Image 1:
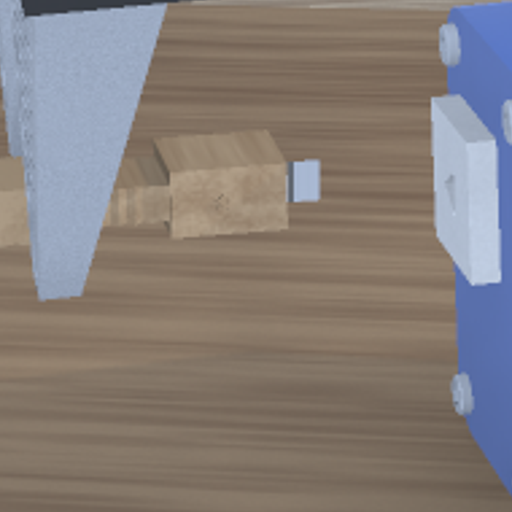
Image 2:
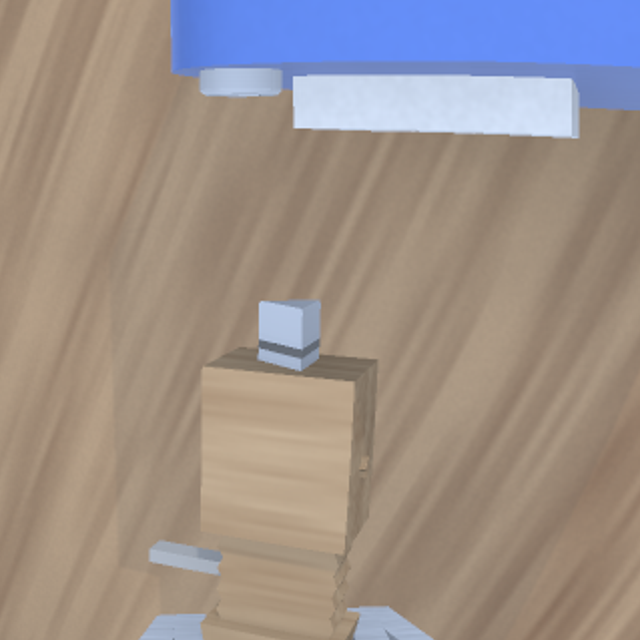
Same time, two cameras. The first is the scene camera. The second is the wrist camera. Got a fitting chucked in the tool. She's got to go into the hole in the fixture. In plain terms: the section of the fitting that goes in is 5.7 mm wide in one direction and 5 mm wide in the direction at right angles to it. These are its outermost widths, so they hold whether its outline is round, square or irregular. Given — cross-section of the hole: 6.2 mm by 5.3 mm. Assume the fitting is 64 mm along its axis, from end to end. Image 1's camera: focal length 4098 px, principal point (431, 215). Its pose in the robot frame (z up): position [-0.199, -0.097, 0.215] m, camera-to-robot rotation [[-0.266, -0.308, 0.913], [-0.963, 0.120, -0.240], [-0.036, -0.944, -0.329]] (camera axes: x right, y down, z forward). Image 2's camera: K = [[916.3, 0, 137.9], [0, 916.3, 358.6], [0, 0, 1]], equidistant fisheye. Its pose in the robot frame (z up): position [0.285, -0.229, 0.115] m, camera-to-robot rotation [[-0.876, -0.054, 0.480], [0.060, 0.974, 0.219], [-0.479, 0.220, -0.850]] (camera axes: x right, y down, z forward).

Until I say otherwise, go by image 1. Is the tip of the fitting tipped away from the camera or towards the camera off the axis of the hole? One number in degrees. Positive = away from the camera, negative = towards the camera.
1
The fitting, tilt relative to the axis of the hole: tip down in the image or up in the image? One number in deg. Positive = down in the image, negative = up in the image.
1
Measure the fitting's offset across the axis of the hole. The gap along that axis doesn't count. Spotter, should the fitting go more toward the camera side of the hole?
Yes
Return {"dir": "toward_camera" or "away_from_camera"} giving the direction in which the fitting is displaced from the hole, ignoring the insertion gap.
{"dir": "away_from_camera"}
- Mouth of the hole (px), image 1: (451, 190)
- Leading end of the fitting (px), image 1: (317, 175)
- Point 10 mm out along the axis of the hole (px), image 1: (377, 198)
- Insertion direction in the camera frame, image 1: [0.97, -0.11, 0.20]
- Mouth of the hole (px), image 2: (450, 131)
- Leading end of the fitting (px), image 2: (294, 303)
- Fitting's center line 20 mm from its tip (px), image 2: (287, 513)
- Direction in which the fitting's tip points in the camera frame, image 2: [-0.01, -0.98, -0.22]
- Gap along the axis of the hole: 15.4 mm
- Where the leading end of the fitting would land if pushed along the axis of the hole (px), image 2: (294, 129)
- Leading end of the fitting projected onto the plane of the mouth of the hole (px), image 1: (427, 163)
